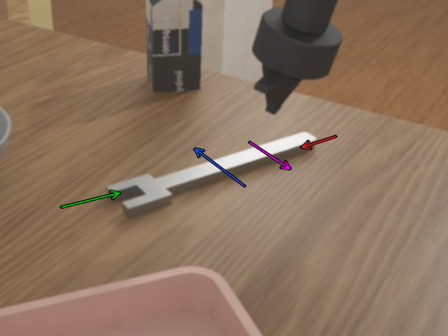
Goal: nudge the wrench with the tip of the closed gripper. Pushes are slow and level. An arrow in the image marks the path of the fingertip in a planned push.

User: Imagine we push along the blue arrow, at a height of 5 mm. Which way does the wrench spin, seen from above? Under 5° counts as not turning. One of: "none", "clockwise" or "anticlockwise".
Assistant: anticlockwise
